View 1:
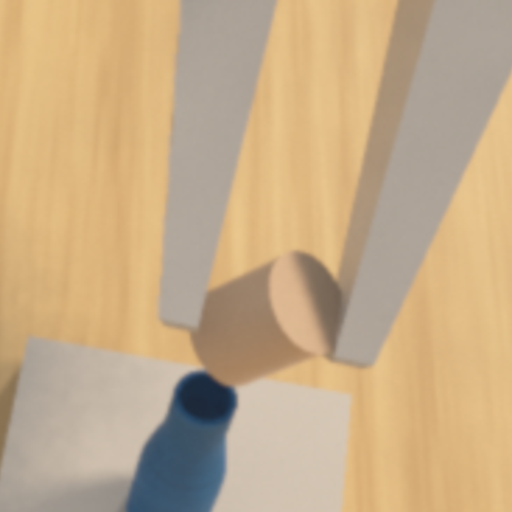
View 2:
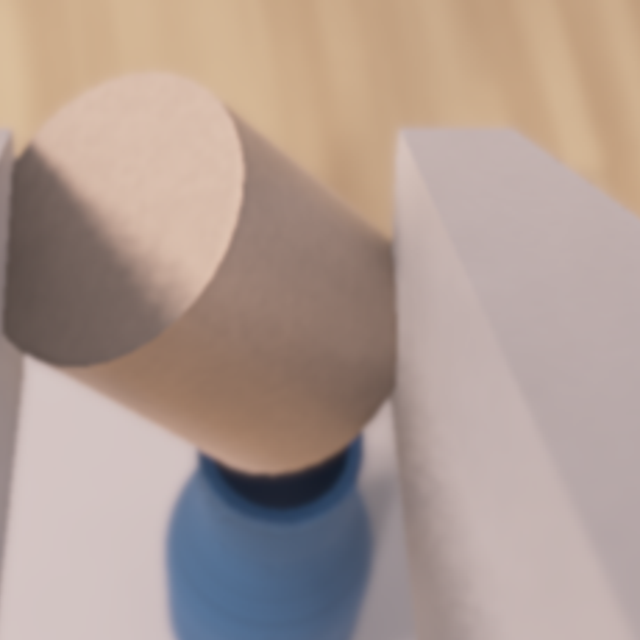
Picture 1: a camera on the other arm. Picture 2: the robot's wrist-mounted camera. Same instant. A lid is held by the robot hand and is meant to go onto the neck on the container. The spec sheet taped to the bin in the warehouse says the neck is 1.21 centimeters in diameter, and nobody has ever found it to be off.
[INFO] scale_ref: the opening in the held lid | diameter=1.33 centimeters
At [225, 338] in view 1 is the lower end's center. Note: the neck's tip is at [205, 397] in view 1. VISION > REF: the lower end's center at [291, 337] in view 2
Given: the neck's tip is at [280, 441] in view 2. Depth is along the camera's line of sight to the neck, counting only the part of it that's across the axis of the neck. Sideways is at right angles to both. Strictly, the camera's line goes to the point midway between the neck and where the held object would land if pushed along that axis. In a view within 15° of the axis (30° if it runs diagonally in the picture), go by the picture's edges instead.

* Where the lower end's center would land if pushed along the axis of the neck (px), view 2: [280, 441]
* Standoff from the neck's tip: 20.0 mm
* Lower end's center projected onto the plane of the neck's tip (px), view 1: [205, 397]
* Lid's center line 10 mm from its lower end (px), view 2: [202, 277]
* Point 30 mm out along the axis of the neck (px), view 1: [237, 305]
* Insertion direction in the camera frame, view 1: [-0.03, 0.46, 0.89]
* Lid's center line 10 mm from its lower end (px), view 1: [267, 320]
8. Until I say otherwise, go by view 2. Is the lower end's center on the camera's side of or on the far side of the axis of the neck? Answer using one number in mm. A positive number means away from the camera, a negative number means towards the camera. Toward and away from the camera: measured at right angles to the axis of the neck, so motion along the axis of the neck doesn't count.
0.0
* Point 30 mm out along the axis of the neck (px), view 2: [299, 272]
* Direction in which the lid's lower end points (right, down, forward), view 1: [-0.55, 0.23, 0.80]
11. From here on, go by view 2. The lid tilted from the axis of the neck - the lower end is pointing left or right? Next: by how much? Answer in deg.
33 deg right
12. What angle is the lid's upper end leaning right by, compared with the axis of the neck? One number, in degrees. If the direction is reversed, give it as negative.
-33
